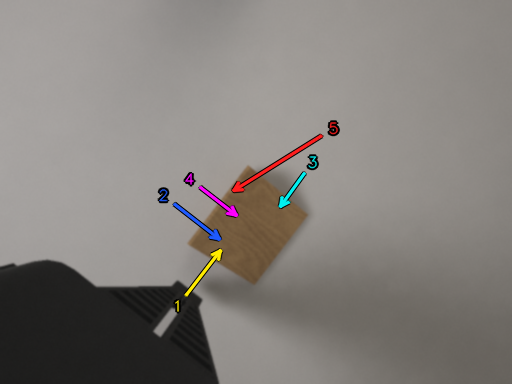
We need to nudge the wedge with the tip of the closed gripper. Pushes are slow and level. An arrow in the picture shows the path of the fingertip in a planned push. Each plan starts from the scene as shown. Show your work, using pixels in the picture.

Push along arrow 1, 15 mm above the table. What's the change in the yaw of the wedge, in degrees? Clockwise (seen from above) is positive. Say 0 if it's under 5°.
Center of mass: (243, 221)
Path: (186, 294) to (220, 250)
The line of the push goes through the center of mass.
That leaves almost no lever to turn it.
Answer: 0

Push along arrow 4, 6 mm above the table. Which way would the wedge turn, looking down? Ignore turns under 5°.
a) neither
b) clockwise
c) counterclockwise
Center of mass: (243, 221)
Path: (200, 187) to (236, 215)
The line of the push goes through the center of mass.
That leaves almost no lever to turn it.
Answer: a
